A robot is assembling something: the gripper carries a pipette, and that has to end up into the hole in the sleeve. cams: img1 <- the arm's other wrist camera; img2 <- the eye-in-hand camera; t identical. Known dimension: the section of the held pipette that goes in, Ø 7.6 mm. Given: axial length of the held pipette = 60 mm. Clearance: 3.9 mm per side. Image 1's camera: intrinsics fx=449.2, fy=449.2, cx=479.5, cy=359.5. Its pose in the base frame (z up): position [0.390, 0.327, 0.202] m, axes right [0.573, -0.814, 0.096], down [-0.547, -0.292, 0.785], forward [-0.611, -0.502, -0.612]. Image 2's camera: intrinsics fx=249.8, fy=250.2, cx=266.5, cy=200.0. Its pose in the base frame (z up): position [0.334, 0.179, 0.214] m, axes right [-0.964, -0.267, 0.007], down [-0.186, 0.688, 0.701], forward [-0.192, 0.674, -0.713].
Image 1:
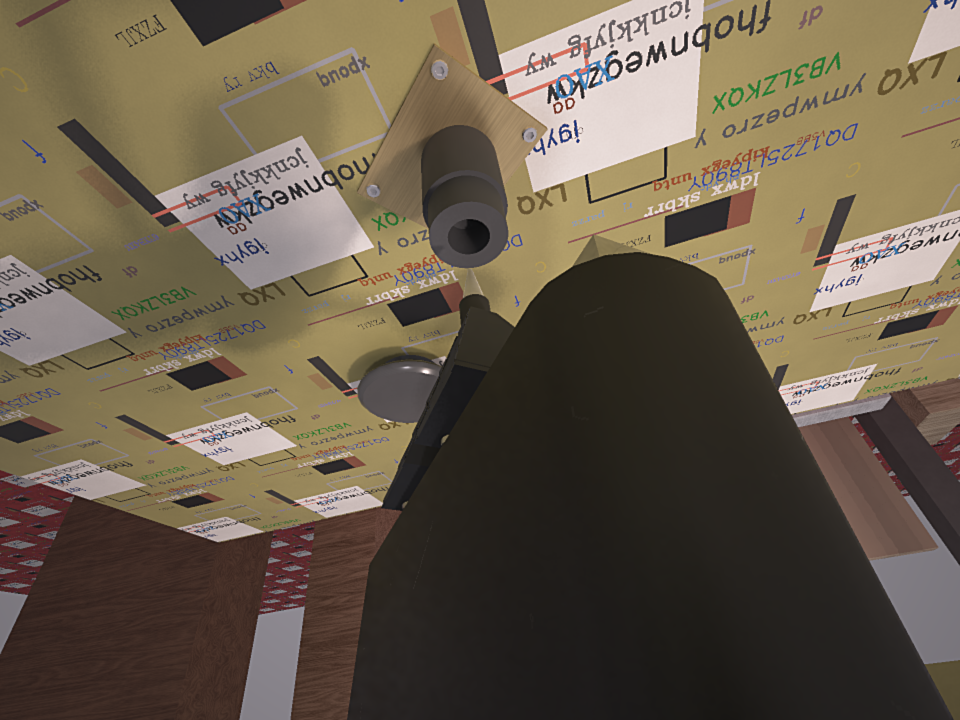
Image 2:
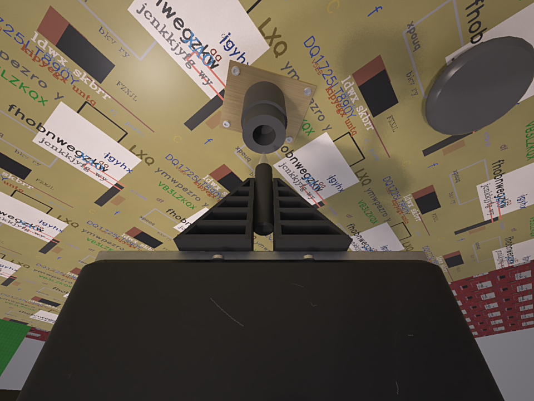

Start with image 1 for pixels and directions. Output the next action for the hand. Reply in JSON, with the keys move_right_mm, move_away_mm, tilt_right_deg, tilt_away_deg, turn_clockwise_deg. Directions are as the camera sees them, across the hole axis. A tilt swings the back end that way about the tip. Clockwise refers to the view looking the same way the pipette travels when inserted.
{"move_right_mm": 1.1, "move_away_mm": 0.7, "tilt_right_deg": 0, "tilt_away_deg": 0, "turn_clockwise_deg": 0}
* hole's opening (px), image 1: (468, 237)
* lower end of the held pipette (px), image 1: (469, 270)
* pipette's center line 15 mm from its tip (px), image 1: (473, 301)
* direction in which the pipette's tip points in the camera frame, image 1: [-0.10, -0.78, 0.61]
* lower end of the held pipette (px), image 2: (263, 153)
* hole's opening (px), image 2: (264, 135)
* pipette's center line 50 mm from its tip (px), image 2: (263, 213)
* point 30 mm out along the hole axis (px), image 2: (264, 162)
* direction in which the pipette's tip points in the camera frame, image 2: [-0.01, -0.70, 0.71]
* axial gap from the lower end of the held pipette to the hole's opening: 18.5 mm
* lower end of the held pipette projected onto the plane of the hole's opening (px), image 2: (263, 137)
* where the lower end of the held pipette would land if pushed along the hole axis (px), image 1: (465, 236)
